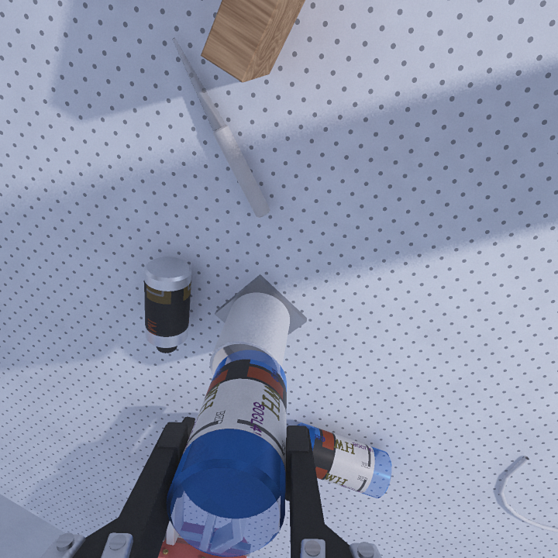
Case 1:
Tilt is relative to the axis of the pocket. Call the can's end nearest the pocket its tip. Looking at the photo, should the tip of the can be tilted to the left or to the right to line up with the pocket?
To the right.
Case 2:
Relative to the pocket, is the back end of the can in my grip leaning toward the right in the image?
Yes
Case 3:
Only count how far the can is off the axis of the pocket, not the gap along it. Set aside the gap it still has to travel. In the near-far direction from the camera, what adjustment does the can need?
Move it farther from the camera.
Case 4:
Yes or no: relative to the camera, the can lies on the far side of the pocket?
No
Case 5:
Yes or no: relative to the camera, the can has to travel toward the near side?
No
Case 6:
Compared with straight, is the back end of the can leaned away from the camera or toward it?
Toward the camera
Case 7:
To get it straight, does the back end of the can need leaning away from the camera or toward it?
Away from the camera
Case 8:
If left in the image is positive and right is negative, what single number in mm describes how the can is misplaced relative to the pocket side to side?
-5.3 mm
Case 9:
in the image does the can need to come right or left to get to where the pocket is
left
